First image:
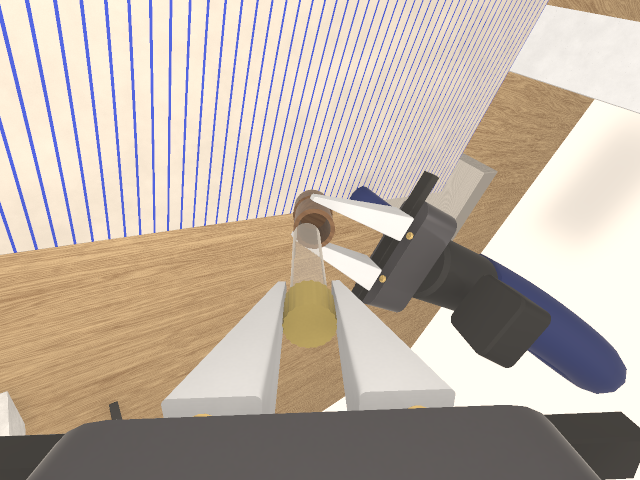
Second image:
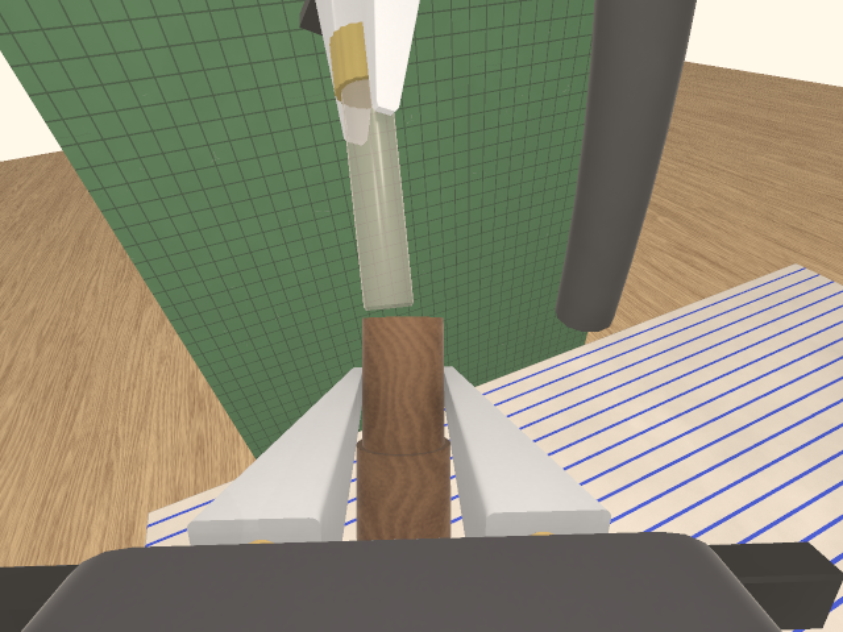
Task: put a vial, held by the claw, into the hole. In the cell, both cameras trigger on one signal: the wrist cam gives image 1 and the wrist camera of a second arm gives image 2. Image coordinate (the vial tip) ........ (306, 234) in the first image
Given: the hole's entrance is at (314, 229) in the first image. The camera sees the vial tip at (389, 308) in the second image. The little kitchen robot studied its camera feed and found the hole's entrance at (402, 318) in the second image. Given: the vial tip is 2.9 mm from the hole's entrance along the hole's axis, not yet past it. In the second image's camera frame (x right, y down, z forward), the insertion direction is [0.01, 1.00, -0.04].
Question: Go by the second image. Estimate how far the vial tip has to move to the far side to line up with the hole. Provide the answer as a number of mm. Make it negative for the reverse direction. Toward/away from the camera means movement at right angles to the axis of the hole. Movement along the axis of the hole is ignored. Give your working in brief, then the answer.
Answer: The second image: tip at (389, 308), hole at (402, 318)
The first image: tip at (306, 234), hole at (314, 229)
Let g be the gap along the axis, d the offset away from the second image's camera, and s the offset to the right in the second image
s ≈ -3.8 mm
In the second image it looks 2.8 mm out along the axis: 1.0 g - 0.04 d = 2.8
In the first image it looks -4.2 mm across the axis (right is positive): -0.85 d + 0.52 s = -4.2
Solving: g = 2.9 mm, d = 2.6 mm
Answer: -2.6

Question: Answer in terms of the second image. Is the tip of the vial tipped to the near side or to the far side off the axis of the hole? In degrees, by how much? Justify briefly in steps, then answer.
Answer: Tip at (389, 308)
50 mm back along its center line: (370, 128)
If it were straight, that would be at (388, 133)
The difference has a component of 5.6 px to the near side
At about 1.76 px/mm, that's 5.6 / 1.76 = 3.2 mm
Its tail end leans asin(3.2 / 50) = 4° that way, so its tip points to the far side
Answer: 4° to the far side

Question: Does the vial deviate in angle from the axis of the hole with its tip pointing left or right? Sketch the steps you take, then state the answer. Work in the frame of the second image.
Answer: Tip at (389, 308)
50 mm back along its center line: (370, 128)
If it were straight, that would be at (388, 133)
The difference has a component of 17.6 px left
At about 3.58 px/mm, that's 17.6 / 3.58 = 4.9 mm
Its tail end leans asin(4.9 / 50) = 6° that way, so its tip points right
Answer: Right

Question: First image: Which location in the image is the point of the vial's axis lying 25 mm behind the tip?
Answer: (307, 256)

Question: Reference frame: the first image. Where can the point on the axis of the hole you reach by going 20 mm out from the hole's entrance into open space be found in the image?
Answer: (315, 240)

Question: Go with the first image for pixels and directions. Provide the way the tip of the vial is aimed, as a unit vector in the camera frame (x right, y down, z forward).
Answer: [-0.05, -0.41, 0.91]

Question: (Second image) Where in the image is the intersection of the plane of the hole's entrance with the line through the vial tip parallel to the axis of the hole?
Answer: (389, 318)

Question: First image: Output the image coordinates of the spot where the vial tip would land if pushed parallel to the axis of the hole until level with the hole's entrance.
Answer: (306, 233)

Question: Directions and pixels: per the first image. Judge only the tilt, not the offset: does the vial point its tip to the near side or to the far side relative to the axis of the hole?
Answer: Near side

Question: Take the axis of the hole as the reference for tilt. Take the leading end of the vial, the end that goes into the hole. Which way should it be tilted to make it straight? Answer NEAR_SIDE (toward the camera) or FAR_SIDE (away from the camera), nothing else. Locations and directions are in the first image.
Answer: FAR_SIDE
